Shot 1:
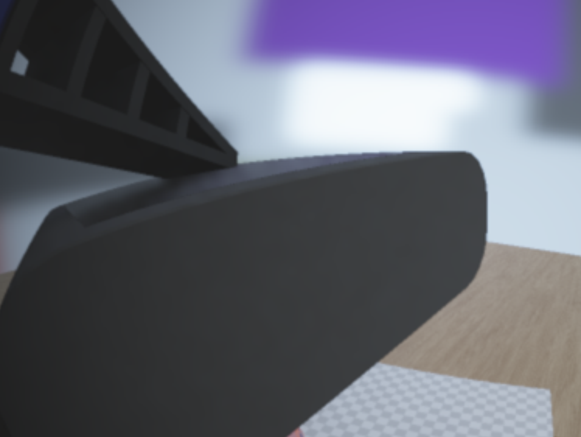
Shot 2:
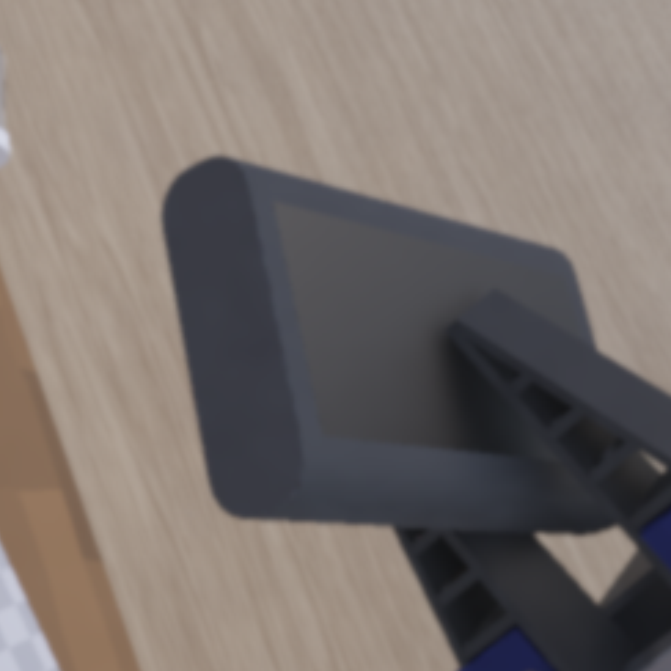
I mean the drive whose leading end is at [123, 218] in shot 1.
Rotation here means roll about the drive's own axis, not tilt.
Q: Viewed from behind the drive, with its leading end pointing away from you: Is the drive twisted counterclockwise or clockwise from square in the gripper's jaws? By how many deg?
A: Counterclockwise, 17.1°

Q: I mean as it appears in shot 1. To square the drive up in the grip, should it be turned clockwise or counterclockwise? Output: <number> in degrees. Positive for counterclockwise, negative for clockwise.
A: -17.1

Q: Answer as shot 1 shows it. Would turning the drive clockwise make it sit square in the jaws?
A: Yes
